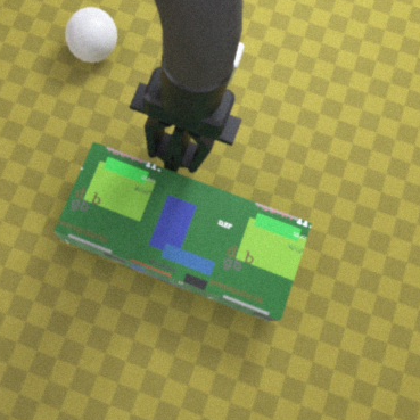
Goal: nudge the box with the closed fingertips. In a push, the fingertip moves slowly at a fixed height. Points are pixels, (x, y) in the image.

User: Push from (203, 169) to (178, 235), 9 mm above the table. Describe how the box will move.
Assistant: It slides along with almost no turn.
